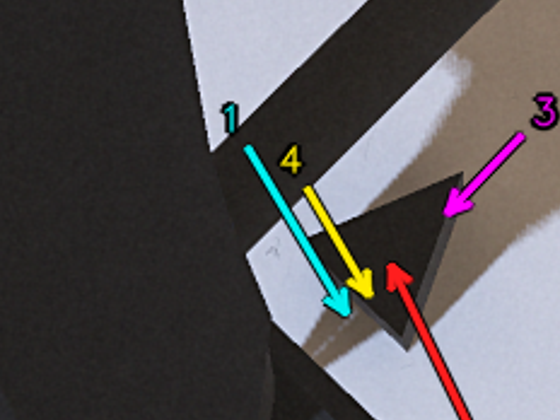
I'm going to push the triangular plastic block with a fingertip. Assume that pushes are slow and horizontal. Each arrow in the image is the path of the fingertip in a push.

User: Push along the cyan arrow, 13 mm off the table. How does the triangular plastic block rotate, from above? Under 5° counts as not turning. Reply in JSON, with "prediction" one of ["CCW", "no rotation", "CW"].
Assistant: {"prediction": "CCW"}
